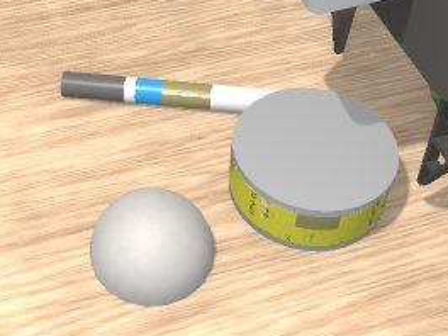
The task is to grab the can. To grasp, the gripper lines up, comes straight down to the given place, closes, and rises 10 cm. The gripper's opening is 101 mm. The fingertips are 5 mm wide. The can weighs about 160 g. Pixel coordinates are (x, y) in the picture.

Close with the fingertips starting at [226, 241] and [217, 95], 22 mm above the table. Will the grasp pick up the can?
No.
